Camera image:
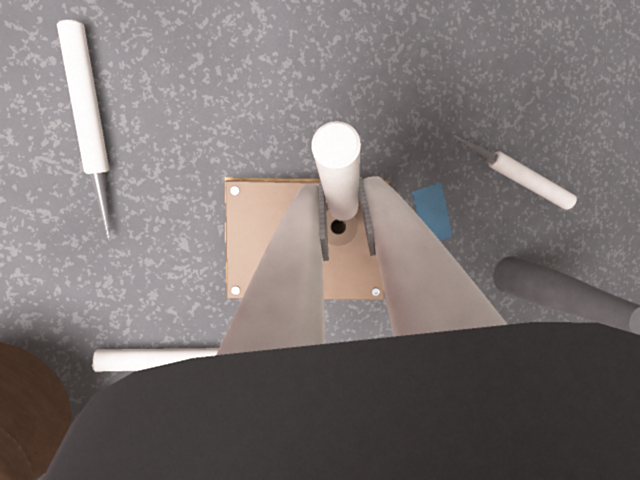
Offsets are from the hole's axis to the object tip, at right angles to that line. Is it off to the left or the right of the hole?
right
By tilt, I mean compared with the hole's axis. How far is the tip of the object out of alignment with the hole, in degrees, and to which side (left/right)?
6 degrees, right
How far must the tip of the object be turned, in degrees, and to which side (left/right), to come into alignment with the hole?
6 degrees, left
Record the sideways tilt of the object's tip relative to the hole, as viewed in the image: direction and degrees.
Right, 6°
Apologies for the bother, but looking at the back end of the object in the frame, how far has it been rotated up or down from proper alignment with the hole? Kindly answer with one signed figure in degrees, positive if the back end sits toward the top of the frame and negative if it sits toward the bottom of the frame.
+17°
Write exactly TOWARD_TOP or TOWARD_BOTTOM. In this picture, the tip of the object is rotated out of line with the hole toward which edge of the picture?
TOWARD_BOTTOM
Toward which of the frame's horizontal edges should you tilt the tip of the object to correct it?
Toward the top edge
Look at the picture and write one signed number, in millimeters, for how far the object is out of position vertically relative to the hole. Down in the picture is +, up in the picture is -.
-2.7 mm
